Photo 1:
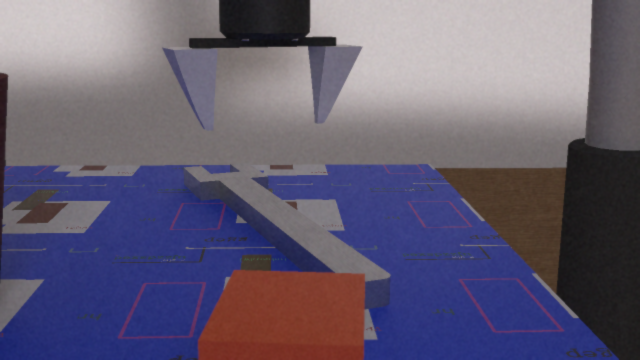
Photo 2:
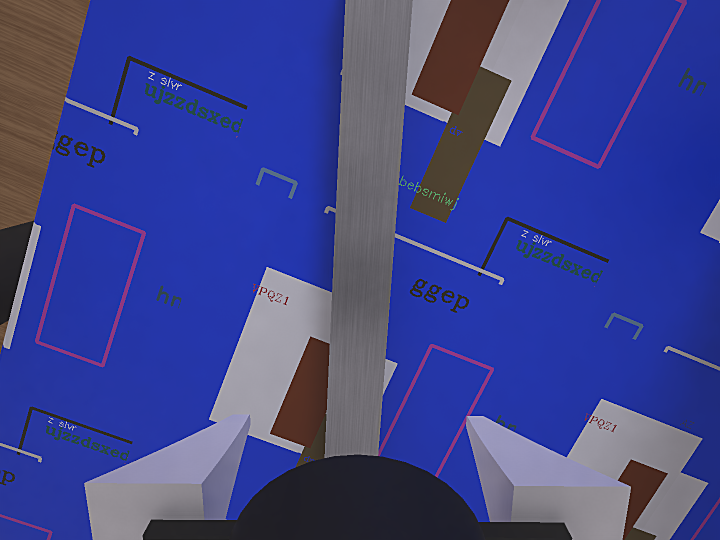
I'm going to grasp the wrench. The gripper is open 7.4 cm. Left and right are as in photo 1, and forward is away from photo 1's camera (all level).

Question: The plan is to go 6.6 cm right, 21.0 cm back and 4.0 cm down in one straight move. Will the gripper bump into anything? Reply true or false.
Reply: false
